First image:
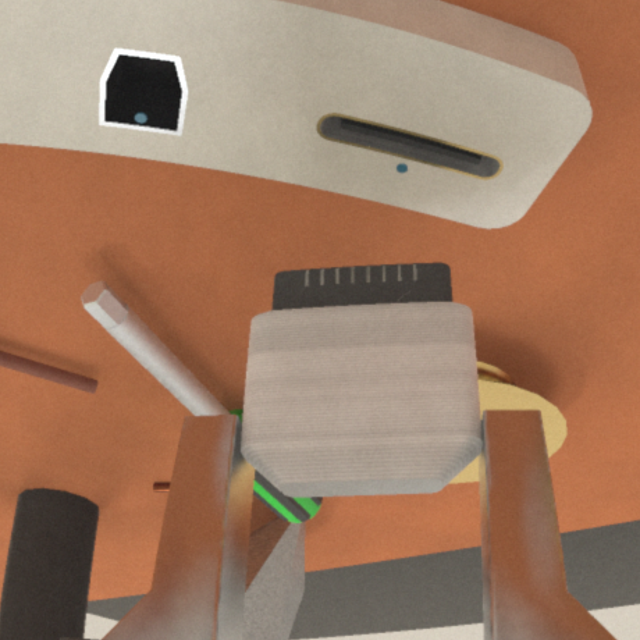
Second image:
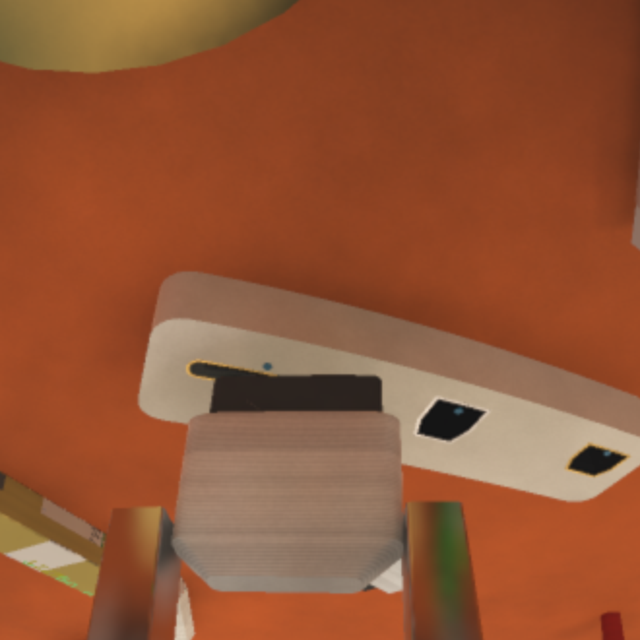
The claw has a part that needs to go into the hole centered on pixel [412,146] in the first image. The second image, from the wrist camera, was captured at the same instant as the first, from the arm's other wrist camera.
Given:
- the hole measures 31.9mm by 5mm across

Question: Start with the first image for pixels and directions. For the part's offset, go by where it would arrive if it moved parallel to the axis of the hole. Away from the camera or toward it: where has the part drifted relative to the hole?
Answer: Away from it
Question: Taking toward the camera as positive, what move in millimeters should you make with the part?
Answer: 17.7 mm
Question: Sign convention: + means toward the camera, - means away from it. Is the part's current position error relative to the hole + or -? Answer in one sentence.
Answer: The error is -.
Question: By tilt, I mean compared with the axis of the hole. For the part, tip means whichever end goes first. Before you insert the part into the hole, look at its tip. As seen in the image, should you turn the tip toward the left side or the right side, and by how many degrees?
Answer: The right side, 2 degrees
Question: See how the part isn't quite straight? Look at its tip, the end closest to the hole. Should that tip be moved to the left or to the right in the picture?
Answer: Right
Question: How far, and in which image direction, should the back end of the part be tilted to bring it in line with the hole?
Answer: 2° to the left
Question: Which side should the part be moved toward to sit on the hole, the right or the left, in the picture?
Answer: right
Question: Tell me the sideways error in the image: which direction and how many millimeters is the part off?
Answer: Left, 8.3 mm
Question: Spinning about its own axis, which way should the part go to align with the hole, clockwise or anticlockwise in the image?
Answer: It should go clockwise.
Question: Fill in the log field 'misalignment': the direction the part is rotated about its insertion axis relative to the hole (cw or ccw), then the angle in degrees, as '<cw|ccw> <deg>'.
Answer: ccw 22
